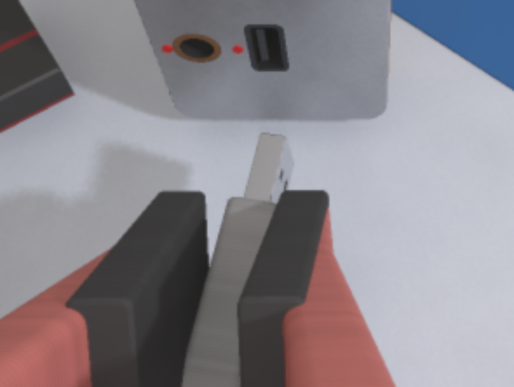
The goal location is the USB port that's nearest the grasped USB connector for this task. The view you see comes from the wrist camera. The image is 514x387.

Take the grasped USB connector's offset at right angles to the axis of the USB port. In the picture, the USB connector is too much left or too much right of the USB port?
Too much right

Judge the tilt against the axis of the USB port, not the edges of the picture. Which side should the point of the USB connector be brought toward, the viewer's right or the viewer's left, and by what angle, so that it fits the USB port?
The viewer's left, 9°

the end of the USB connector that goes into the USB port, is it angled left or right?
right

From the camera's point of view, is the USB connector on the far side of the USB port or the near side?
The far side

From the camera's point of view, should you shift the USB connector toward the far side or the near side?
The near side

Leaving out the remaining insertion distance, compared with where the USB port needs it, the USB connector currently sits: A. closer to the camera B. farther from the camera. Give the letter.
B

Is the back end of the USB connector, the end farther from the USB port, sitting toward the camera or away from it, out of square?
Away from it

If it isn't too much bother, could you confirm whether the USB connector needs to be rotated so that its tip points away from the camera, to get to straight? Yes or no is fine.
Yes

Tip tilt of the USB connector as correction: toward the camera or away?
As correction, the tip should be tilted 8° away from the camera.
